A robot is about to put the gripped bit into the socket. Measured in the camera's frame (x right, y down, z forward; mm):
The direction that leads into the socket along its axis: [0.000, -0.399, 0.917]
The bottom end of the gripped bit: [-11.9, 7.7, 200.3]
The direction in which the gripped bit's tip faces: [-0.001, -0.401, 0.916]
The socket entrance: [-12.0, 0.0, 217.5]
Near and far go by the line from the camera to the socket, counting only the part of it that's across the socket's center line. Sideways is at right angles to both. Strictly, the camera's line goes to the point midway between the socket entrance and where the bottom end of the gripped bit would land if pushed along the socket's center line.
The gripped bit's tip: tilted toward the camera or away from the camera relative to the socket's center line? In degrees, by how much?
0 deg

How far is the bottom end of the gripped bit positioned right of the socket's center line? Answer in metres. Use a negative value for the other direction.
0.0000

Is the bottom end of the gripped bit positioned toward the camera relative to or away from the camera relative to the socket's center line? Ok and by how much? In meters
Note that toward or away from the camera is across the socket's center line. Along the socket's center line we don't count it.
Away, 0.0001 m

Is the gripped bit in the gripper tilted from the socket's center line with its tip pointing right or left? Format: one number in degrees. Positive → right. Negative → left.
0
